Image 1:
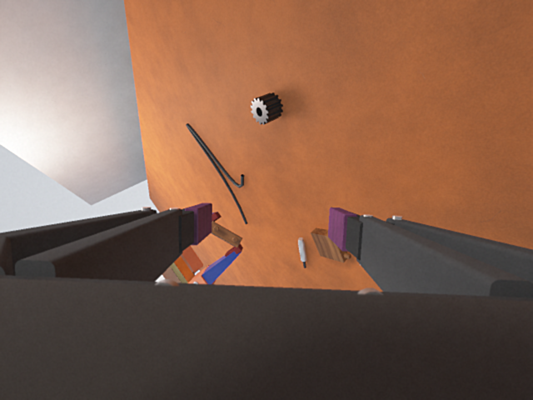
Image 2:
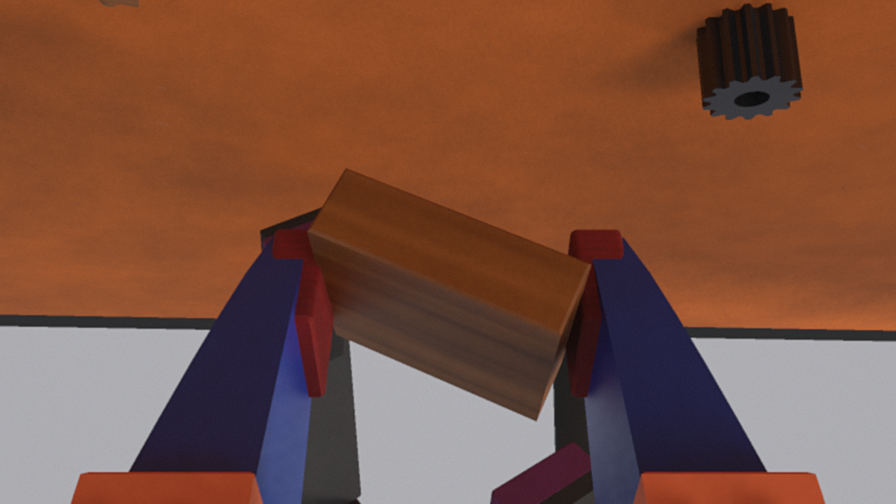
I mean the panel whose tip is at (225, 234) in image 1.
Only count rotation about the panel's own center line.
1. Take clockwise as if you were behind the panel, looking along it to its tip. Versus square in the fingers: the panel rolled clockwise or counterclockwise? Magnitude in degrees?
25° clockwise
